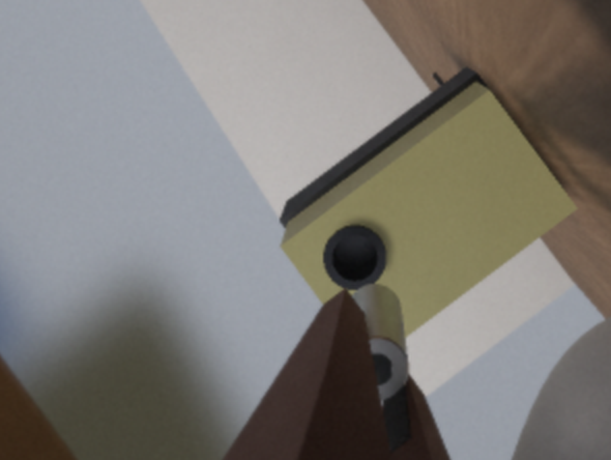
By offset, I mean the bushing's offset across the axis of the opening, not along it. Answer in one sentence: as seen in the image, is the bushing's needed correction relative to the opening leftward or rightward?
Its needed correction is leftward.

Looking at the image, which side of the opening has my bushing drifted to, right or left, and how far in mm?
Right, 4.4 mm
